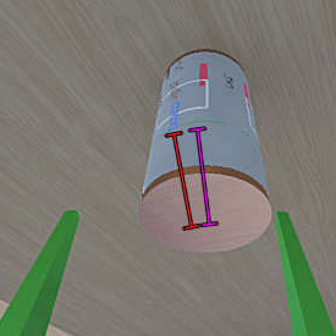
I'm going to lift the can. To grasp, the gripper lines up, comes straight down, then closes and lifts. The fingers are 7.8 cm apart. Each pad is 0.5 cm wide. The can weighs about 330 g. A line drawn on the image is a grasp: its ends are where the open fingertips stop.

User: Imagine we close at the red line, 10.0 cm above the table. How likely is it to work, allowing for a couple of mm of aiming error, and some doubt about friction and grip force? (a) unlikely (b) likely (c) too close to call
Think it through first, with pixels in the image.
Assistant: Open fingertips: (174, 134) and (191, 227)
Way in: clear.
The fingers overlap it by 2.2 cm from their tips.
Width at the pads: 6.3 cm
Once gripped, the pads press on it about 10° from head-on.
Weight: about 330 g
Center of mass: (205, 138), 1.2 cm horizontally from the middle of where it's gripped
The pads can hold that.
Answer: b
